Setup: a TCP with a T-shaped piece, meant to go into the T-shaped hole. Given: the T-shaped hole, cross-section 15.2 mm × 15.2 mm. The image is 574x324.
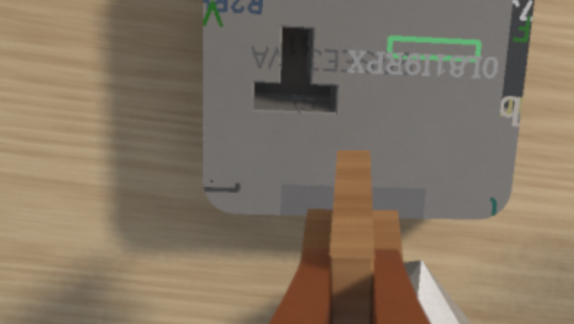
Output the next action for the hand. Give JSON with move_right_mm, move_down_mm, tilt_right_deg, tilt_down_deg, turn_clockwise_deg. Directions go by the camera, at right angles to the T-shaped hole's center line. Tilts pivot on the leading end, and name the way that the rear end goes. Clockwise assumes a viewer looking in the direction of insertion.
{"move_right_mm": -8.0, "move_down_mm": -15.5, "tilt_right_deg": 5, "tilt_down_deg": 0, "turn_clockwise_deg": 2}

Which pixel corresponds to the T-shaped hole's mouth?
(296, 70)

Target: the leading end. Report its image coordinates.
(353, 193)

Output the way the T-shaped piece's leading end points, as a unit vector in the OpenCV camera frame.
[-0.02, -0.39, 0.92]

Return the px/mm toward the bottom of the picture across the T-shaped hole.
5.5

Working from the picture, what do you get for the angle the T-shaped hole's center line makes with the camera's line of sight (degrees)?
11

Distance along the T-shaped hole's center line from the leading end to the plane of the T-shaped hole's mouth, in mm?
Can't tell exactly when looking along the axis: probably 11 to 31 mm. A side view would settle it.

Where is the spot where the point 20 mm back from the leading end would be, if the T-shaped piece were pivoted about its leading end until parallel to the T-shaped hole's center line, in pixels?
(365, 235)

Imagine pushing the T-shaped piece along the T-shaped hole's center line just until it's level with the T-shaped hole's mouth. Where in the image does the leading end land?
(340, 151)

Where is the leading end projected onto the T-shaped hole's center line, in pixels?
(301, 102)
